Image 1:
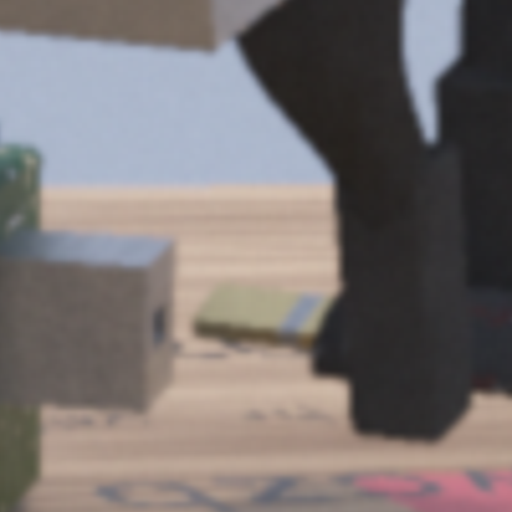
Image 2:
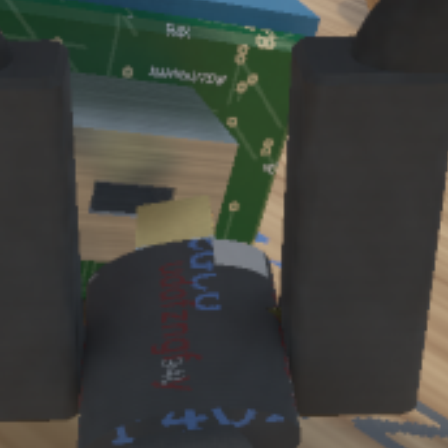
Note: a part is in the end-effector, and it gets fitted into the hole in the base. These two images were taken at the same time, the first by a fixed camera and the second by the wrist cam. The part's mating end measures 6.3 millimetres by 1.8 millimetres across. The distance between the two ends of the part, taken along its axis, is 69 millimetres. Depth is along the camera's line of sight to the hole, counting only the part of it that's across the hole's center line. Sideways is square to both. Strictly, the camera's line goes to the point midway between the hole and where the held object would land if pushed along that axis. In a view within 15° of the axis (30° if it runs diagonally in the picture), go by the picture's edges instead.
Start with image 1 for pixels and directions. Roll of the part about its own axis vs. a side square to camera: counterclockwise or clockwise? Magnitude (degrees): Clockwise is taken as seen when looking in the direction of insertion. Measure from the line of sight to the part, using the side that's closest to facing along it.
Hard to tell from this view: probably between 13.0° counterclockwise and 46.0° counterclockwise. I'd look again from closer, or from another side.
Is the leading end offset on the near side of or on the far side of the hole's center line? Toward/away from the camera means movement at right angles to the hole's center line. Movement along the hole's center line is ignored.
Far side
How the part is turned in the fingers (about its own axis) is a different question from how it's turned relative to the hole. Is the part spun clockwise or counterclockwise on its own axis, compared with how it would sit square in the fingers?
Counterclockwise
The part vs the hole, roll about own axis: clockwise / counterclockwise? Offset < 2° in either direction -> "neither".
Counterclockwise
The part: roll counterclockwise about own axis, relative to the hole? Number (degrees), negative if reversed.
22.3
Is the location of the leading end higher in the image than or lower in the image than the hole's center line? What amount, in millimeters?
Higher, 1.5 mm
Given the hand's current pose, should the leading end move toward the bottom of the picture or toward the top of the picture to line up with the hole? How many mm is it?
Down, 1.5 mm
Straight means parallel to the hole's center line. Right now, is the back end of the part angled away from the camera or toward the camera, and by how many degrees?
Toward the camera, 15.7 degrees
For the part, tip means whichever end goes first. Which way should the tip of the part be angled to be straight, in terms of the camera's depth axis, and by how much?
Toward the camera, 15.7°
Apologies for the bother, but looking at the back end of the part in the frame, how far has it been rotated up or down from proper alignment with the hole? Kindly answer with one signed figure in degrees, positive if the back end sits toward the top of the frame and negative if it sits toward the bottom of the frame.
-2.5°
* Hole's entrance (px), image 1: [160, 325]
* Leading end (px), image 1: [205, 310]
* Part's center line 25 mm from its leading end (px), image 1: [477, 341]
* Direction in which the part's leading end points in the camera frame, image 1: [-0.97, -0.14, 0.22]
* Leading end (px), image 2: [174, 209]
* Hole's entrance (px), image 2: [132, 200]
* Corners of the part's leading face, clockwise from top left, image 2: [136, 205], [208, 194], [211, 213], [140, 225]
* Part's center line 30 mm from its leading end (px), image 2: [185, 406]
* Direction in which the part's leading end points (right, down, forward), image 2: [-0.02, -0.54, 0.84]
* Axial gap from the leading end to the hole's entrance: 3.5 mm
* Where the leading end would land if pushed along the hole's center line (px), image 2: [162, 191]
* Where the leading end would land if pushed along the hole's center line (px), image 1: [165, 307]
